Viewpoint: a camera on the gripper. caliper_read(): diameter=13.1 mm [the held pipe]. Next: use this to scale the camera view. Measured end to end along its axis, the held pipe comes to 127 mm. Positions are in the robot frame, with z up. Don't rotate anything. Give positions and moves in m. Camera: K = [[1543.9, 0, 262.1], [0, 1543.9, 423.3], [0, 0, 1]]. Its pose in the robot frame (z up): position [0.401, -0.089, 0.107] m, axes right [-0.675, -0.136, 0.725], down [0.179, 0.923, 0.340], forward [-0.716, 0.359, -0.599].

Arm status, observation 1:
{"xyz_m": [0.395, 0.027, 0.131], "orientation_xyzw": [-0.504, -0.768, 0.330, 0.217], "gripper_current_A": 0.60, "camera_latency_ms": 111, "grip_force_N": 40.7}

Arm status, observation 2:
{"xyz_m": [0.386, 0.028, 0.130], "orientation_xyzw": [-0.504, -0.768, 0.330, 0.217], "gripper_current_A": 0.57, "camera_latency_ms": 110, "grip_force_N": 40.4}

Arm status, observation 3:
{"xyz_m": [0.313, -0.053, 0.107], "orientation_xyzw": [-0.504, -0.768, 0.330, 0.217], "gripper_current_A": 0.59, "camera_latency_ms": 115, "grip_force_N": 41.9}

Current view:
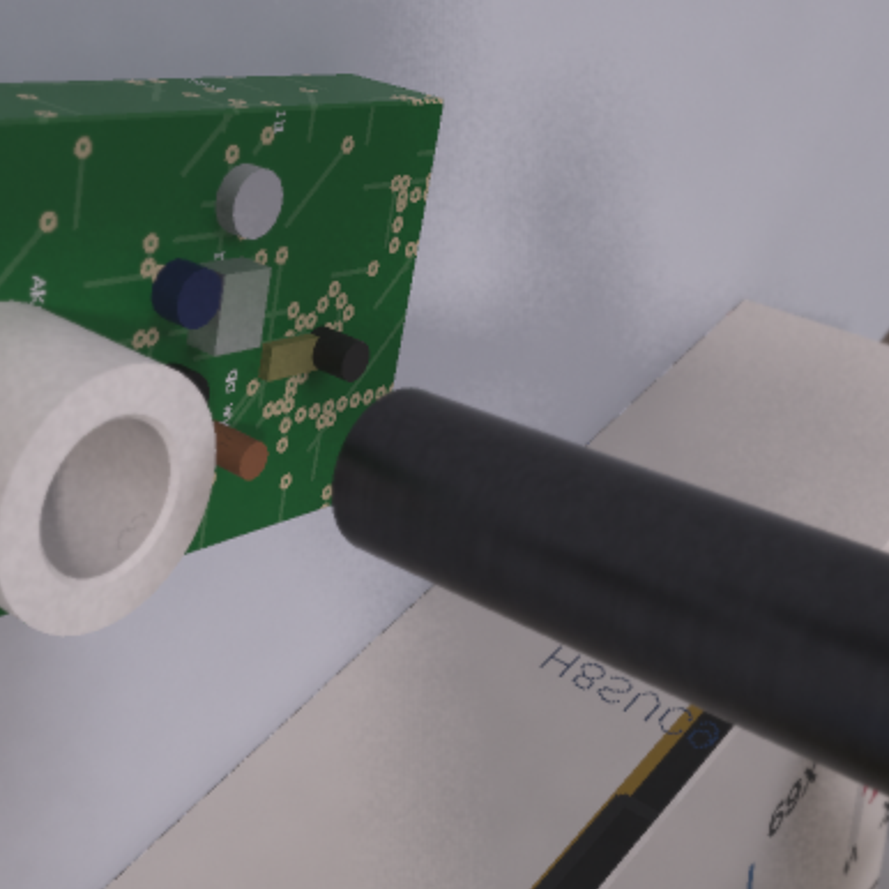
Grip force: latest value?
41.9 N

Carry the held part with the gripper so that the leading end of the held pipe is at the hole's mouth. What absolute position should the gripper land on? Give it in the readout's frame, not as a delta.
[0.327, -0.047, 0.092]

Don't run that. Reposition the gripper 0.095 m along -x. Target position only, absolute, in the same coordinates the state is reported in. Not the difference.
[0.218, -0.053, 0.107]
